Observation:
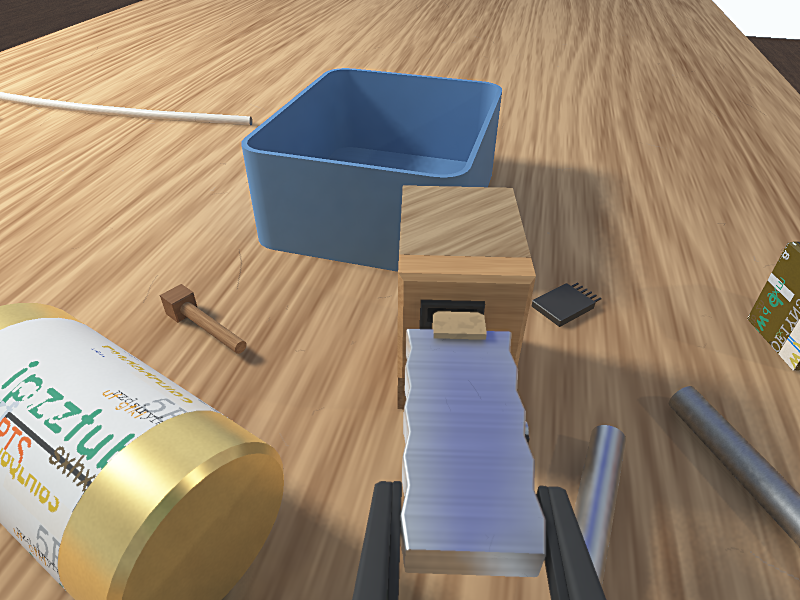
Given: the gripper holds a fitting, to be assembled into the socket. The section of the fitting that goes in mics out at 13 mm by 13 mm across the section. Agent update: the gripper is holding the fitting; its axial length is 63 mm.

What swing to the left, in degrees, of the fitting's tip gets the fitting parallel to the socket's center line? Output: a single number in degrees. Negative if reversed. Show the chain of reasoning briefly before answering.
Tip at (456, 326)
50 mm back along its center line: (468, 496)
If it were straight, that would be at (468, 496)
The difference has a component of 0.0 px to the left
At about 5.09 px/mm, that's 0.0 / 5.09 = 0.0 mm
Its rear end leans asin(0.0 / 50) = 0° that way
So: 0
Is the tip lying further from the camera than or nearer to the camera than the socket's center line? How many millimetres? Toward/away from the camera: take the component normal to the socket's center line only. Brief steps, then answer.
Tip at (456, 326), socket at (450, 328)
Gap along the axis ≈ 4.7 mm
Pushed straight in, it lands at (455, 315)
Its miss has a component of 13.0 px nearer to the camera
Scale that way ≈ 2.71 px/mm
Offset = 13.0 / 2.71 = 4.8 mm
So: nearer, 4.8 mm
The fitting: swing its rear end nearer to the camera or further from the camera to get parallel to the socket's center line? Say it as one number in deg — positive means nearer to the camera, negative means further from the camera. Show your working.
If it were straight, the fitting would be seen about 42° from end-on
It's seen about 42° from end-on
Its rear end leans 42 - 42 = 0°
So: 0
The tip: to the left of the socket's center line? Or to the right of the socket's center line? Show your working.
Tip at (456, 326), socket at (450, 328)
Gap along the axis ≈ 4.7 mm
Pushed straight in, it lands at (455, 315)
Its miss has a component of 5.5 px to the right
Scale that way ≈ 3.63 px/mm
Offset = 5.5 / 3.63 = 1.5 mm
So: right
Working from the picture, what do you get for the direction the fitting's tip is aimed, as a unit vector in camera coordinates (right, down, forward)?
[0.03, -0.63, 0.77]
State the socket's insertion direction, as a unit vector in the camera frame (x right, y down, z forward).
[0.03, -0.63, 0.77]
